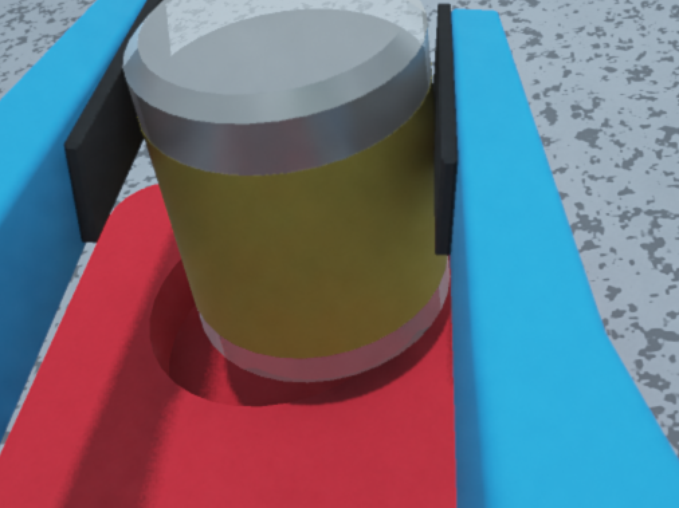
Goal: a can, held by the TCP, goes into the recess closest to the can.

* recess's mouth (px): (285, 291)
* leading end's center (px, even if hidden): (327, 290)
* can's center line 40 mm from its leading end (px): (276, 33)

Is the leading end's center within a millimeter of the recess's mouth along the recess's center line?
no
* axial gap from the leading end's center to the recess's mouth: 4.0 mm
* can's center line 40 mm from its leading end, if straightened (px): (254, 35)
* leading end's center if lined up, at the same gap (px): (279, 271)
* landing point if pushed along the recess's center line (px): (332, 311)

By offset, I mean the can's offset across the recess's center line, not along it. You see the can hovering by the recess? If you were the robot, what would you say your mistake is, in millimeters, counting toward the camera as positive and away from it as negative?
+6.5 mm

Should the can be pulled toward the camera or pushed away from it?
pushed

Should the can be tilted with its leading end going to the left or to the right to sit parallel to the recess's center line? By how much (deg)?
right, 3 degrees

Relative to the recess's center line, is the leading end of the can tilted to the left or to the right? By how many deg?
left, 3 degrees

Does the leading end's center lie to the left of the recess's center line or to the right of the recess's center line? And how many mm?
right, 5.4 mm

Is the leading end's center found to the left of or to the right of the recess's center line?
right
